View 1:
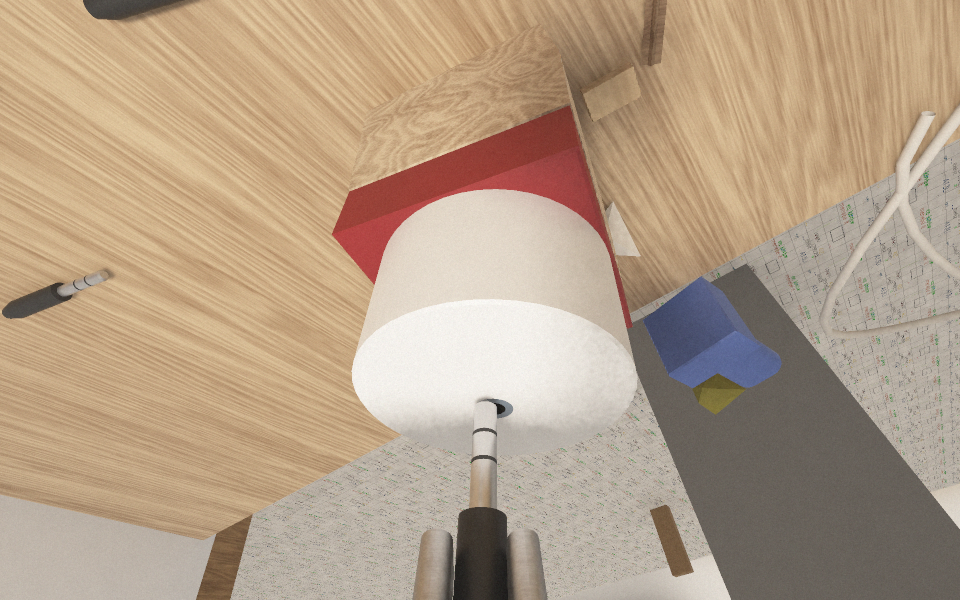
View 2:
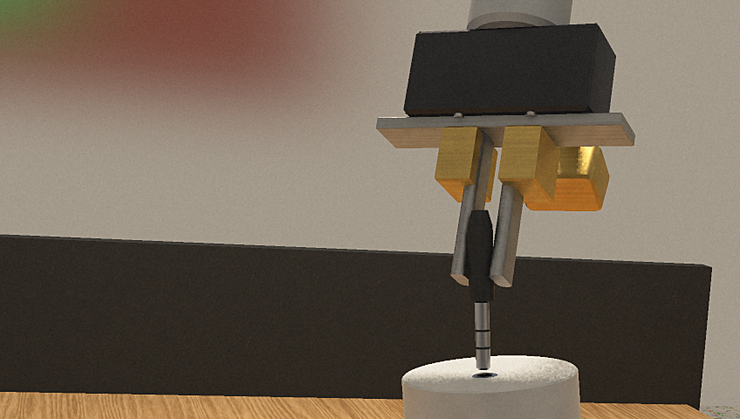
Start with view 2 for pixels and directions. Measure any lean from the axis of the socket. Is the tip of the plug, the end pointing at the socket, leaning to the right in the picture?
No
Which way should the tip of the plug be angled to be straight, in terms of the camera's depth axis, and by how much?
Away from the camera, 5°
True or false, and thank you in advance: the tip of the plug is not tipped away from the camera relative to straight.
True
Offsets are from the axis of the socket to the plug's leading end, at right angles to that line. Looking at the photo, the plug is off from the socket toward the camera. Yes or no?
No
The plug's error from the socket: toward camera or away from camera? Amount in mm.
Away from camera, 5 mm.
